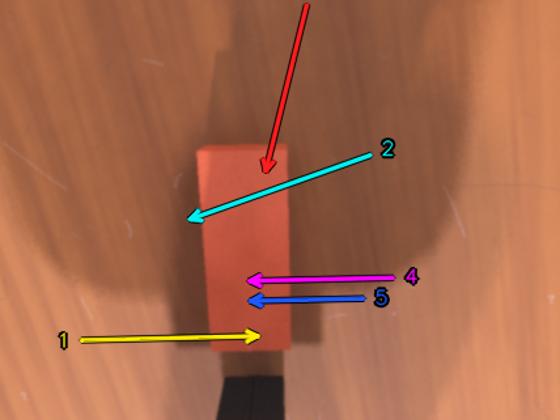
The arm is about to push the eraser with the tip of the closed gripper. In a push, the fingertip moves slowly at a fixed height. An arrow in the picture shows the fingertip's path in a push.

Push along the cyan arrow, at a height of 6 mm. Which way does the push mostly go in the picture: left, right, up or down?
left

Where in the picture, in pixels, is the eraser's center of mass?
[248, 249]

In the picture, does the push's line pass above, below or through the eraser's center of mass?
Above it

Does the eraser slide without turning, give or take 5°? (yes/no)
no
